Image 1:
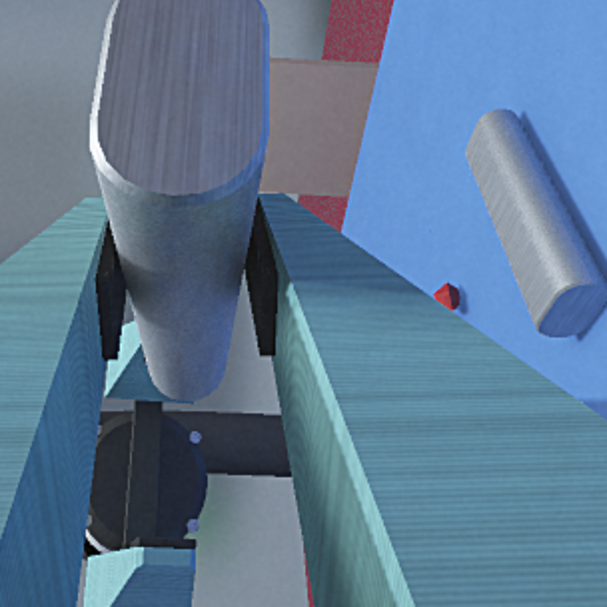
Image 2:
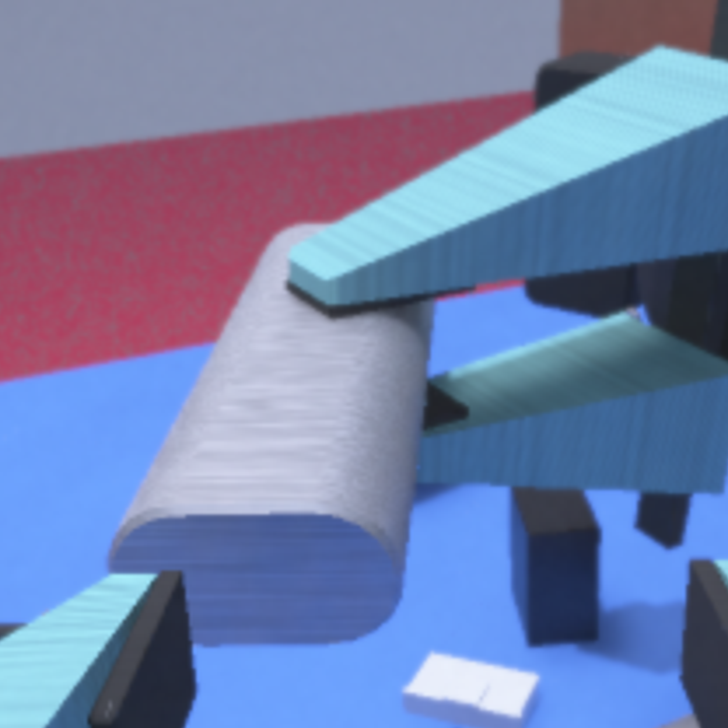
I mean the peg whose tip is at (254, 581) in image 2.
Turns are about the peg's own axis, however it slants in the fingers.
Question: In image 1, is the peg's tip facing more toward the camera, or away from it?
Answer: away
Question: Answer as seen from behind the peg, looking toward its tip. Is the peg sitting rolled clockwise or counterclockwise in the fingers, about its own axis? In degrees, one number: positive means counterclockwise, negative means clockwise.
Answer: -5
